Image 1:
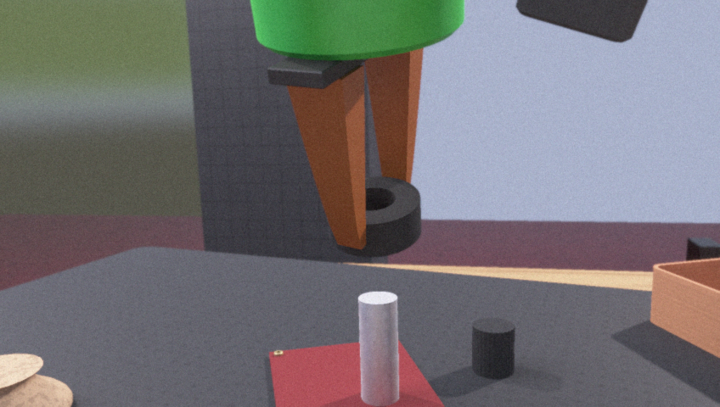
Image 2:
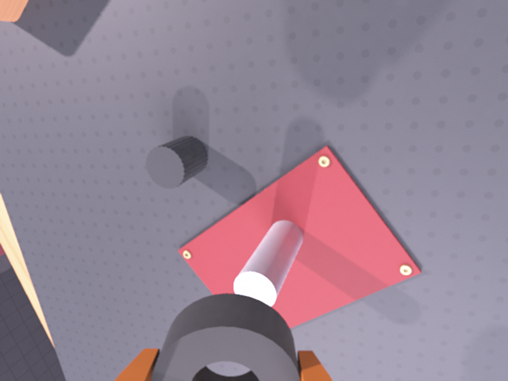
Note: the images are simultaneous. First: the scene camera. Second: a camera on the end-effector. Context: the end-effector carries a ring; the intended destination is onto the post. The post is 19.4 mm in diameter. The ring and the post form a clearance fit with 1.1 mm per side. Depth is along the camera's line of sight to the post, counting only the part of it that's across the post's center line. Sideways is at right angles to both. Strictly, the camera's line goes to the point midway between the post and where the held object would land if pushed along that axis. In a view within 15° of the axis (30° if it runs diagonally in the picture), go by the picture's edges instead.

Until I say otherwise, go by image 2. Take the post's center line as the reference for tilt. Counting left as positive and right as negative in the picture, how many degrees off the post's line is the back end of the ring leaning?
-15°
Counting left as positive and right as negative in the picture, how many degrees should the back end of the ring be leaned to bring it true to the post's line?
15°
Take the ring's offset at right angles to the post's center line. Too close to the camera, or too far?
Too close.
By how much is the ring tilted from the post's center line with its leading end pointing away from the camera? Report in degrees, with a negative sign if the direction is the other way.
14
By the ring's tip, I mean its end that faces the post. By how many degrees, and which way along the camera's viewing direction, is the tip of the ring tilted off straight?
14° away from the camera
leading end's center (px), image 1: [375, 230]
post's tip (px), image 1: [377, 297]
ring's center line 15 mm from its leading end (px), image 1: [373, 204]
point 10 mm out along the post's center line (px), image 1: [377, 278]
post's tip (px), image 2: [254, 291]
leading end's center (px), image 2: [230, 350]
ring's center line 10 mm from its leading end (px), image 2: [227, 372]
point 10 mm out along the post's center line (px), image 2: [246, 305]
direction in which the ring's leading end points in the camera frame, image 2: [0.01, -0.25, 0.97]
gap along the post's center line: 35.0 mm
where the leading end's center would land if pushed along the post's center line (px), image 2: [262, 290]
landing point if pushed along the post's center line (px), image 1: [377, 300]
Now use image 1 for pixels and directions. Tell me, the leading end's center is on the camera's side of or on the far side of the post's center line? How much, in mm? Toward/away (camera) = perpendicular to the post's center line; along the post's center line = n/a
camera's side, 4.0 mm
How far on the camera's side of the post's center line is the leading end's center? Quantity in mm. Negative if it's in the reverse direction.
4.0
